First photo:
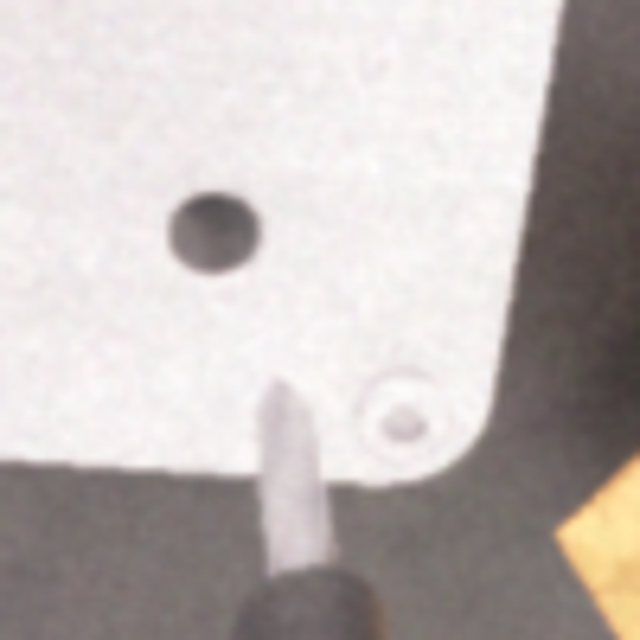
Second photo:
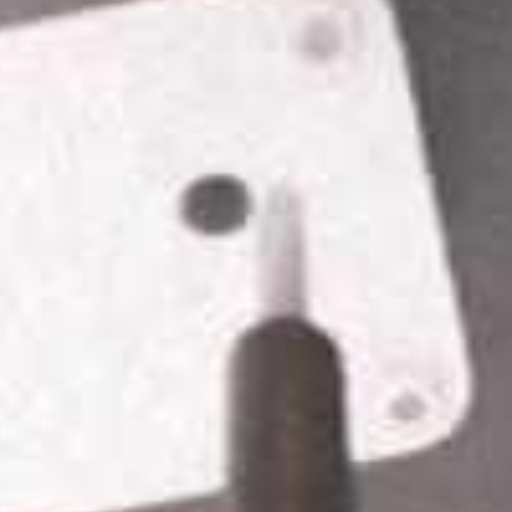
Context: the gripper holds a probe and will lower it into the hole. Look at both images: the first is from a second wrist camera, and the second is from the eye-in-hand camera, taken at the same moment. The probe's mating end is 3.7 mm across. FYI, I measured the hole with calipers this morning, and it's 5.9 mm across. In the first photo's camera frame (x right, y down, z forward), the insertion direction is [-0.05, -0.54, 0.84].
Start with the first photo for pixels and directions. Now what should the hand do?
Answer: Shift the probe 3.0 mm left and 6.6 mm toward the camera. Then push it straight in.
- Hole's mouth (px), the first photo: (213, 238)
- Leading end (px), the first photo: (277, 373)
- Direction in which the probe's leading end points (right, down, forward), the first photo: [-0.06, -0.52, 0.85]
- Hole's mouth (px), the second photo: (218, 208)
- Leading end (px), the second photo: (280, 179)
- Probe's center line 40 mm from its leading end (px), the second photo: (287, 473)
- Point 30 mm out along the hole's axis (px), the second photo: (220, 411)
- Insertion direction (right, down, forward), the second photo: [0.00, -0.48, 0.88]
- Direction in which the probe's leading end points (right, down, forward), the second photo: [0.02, -0.48, 0.88]
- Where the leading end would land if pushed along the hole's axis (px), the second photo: (278, 146)
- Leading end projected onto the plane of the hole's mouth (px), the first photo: (272, 327)
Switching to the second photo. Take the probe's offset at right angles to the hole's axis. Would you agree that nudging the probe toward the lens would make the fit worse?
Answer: Yes
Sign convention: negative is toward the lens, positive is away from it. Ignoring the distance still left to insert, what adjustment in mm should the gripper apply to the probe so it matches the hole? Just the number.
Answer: 5.3
